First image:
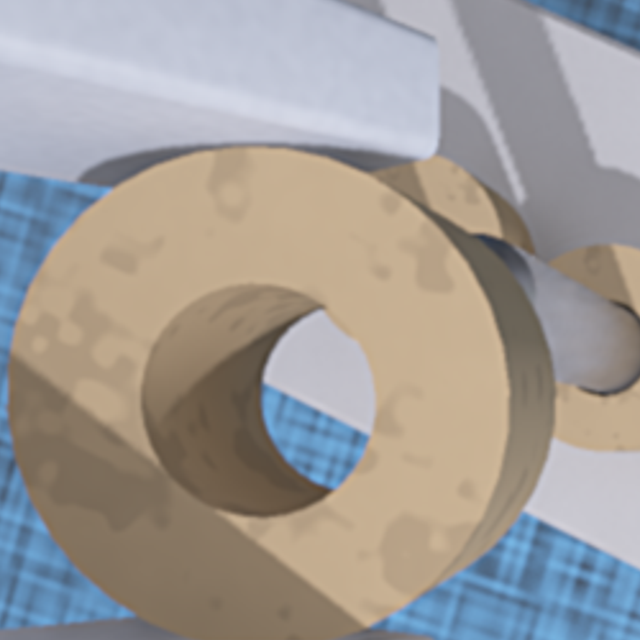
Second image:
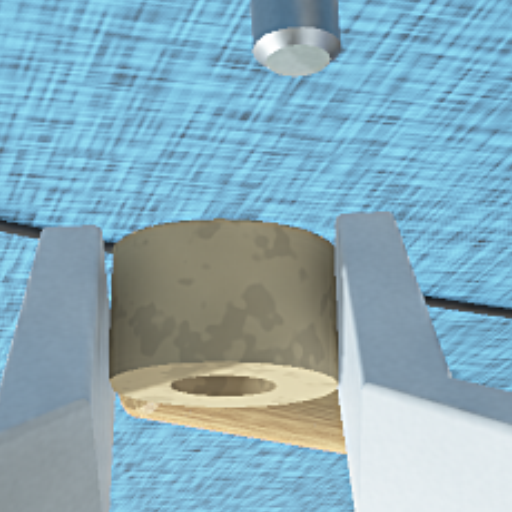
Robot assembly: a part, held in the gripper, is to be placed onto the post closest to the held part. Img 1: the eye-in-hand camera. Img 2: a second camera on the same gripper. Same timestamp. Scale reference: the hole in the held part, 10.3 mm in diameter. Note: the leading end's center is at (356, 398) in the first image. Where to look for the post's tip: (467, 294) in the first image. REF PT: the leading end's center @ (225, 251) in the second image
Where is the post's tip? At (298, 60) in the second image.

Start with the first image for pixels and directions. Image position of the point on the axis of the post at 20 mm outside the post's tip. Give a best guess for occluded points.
(347, 246)
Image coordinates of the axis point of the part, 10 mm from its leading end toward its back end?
(287, 400)
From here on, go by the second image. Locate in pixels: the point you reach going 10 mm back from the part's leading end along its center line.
(224, 350)
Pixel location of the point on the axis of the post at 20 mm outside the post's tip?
(310, 236)
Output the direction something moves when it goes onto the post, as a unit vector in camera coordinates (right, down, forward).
[-0.08, -0.91, 0.40]
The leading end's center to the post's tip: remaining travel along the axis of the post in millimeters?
20.8 mm
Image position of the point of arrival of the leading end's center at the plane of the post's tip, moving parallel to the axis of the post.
(217, 67)
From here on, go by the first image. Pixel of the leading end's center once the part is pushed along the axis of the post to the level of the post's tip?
(478, 412)
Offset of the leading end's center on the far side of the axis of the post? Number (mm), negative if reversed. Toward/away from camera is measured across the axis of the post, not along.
-2.9
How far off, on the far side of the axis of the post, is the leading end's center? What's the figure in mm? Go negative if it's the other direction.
-2.9
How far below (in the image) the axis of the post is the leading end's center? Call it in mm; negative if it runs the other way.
8.0
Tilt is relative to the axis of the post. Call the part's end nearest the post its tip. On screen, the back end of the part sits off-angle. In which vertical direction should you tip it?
Up
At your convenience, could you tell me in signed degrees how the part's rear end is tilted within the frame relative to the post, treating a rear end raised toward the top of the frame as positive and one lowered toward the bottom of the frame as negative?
-2°
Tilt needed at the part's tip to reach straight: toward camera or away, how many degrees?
Toward, 7°
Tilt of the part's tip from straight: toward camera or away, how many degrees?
Away, 7°
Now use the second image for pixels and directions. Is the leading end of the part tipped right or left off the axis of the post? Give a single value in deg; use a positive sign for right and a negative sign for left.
4
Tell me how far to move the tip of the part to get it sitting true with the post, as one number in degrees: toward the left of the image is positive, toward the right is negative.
4°
